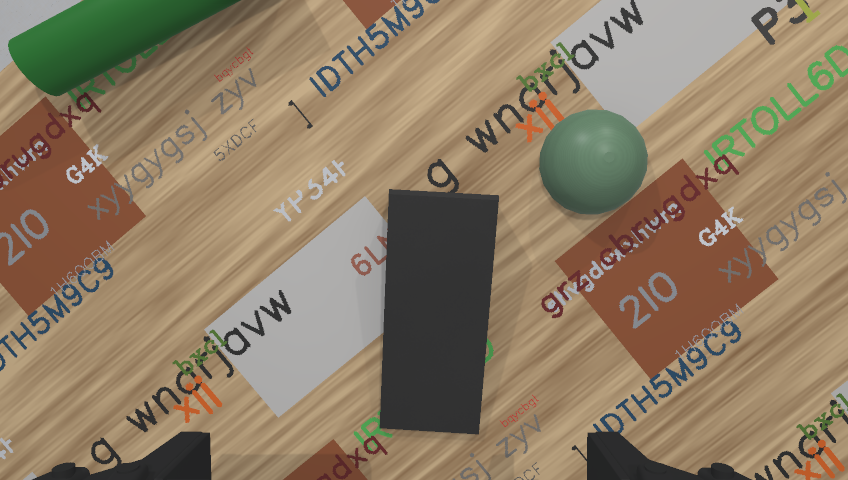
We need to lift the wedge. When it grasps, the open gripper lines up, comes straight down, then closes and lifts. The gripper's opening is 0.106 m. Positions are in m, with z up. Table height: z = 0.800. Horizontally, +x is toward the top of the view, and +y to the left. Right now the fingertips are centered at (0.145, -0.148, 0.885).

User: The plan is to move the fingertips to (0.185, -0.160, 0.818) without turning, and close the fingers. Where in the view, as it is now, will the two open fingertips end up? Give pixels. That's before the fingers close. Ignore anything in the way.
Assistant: (309, 288) and (567, 287)

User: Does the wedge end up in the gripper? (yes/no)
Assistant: no

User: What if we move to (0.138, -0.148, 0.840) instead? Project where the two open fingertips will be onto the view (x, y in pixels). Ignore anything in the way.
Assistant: (264, 424) and (549, 424)
